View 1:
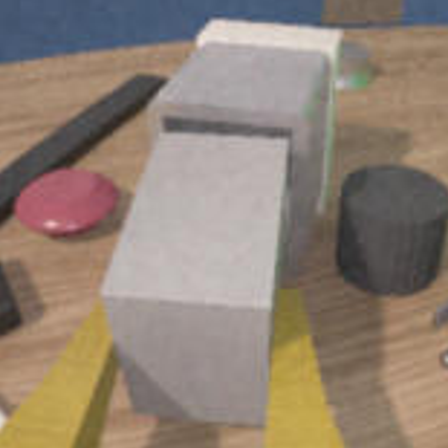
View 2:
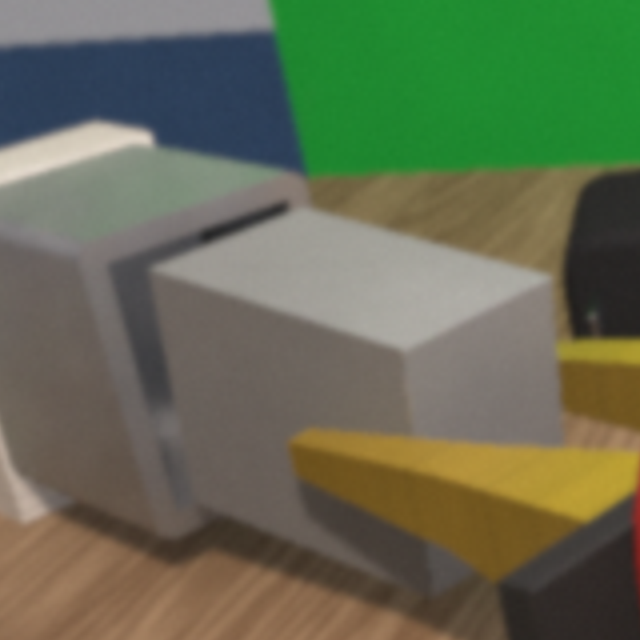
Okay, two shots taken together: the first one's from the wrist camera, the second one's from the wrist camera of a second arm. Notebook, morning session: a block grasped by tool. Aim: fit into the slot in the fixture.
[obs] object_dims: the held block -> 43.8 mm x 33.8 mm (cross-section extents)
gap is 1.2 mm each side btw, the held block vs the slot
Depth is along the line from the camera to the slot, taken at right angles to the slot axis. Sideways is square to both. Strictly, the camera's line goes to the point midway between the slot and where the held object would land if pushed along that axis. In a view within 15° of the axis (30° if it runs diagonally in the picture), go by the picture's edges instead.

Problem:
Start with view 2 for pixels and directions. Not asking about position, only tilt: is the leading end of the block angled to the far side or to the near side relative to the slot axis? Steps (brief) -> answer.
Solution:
Leading end at [248, 353]
50 mm back along its center line: [458, 425]
If it were straight, that would be at [428, 407]
The difference has a component of 36.3 px to the far side
At about 4.79 px/mm, that's 36.3 / 4.79 = 7.6 mm
Its rear end leans asin(7.6 / 50) = 9° that way, so its leading end points to the near side
So: Near side
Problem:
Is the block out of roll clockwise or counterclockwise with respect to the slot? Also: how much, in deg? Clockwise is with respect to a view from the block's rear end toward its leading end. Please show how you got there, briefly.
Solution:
Across its leading end, its midline runs from [228, 236] to [266, 463]
Matched to the slot, that would run from [226, 236] to [268, 462]
So it's rolled about 1° clockwise
So: Clockwise, 1 degree
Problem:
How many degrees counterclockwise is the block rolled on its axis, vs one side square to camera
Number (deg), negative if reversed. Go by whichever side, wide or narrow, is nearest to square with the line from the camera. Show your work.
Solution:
Across its leading end, its midline runs from [228, 236] to [266, 463]
Square to the camera, that would run from [288, 236] to [207, 471]
So it's rolled about 36° counterclockwise
So: +36
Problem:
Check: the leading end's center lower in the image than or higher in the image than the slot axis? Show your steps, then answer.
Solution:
Leading end at [248, 353], slot at [232, 355]
Gap along the axis ≈ 4.3 mm
Pushed straight in, it lands at [234, 349]
Its miss has a component of 6.1 px toward the top of the picture
Scale that way ≈ 5.64 px/mm
Offset = 6.1 / 5.64 = 1.1 mm
So: Higher
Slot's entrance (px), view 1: [227, 195]
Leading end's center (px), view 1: [225, 200]
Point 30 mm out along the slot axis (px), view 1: [198, 258]
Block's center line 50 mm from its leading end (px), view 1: [197, 341]
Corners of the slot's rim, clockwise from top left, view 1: [162, 116], [292, 128], [287, 267], [172, 251]
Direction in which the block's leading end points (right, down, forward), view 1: [-0.01, -0.65, 0.76]
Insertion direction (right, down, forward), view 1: [0.09, -0.55, 0.83]
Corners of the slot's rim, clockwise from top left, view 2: [106, 263], [287, 199], [342, 435], [177, 512]
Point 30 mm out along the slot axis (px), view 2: [334, 386]
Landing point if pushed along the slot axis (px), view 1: [229, 192]
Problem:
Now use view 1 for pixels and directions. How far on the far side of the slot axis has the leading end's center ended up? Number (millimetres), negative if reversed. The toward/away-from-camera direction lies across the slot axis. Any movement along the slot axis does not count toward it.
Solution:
-1.1
